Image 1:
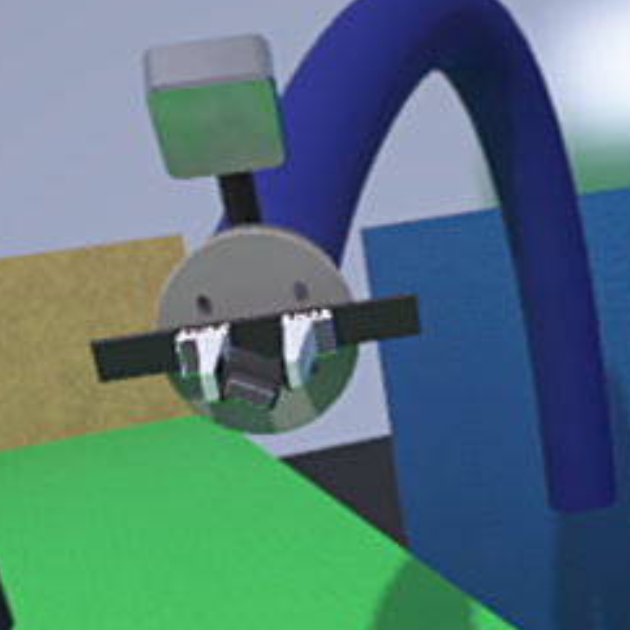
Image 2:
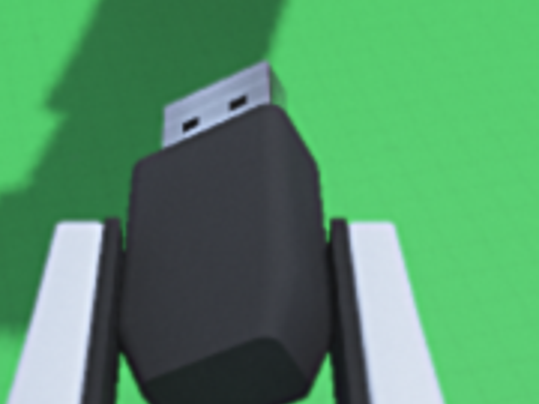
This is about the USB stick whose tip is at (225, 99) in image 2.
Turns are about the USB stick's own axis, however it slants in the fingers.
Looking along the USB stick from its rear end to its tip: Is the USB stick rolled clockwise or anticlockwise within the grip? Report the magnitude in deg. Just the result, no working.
anticlockwise, 28.5°
